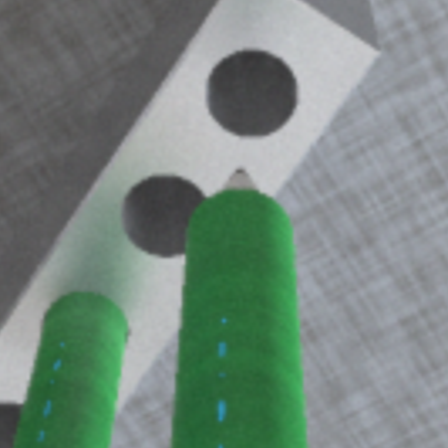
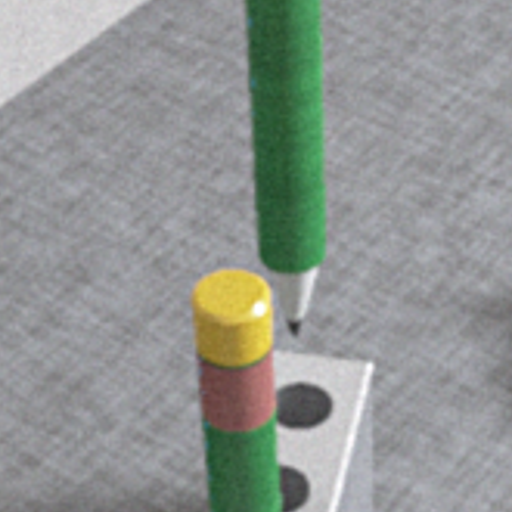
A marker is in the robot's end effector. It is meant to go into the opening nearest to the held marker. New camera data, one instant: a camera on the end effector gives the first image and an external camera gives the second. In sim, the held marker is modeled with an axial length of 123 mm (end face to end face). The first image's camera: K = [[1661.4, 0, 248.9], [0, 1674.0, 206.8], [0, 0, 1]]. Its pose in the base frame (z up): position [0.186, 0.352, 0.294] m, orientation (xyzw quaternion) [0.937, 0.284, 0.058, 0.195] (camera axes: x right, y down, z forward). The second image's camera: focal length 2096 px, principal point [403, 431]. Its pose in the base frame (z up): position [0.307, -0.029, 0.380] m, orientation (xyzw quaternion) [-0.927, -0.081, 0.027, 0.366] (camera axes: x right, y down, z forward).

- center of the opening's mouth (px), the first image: [251, 94]
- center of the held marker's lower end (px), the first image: [240, 172]
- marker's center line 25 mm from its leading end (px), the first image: [239, 244]
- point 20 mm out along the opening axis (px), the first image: [251, 141]
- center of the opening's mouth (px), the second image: [300, 406]
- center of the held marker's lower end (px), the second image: [294, 334]
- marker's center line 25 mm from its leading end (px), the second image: [291, 243]
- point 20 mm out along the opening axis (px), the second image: [297, 340]
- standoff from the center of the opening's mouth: 0.025 m
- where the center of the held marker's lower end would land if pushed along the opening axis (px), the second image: [298, 416]
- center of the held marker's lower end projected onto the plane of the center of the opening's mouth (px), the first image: [241, 111]
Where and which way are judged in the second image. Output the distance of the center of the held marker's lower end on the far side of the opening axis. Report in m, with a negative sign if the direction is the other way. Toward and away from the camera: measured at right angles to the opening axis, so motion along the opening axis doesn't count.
-0.003
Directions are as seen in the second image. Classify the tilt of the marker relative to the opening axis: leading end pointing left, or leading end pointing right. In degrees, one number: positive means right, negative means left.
0
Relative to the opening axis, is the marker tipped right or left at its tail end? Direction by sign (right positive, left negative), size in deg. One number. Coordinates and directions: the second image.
0
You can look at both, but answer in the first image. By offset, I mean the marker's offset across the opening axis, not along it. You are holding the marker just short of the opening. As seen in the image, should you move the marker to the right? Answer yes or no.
Yes
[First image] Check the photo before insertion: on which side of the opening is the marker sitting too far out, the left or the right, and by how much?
The left, 2 mm
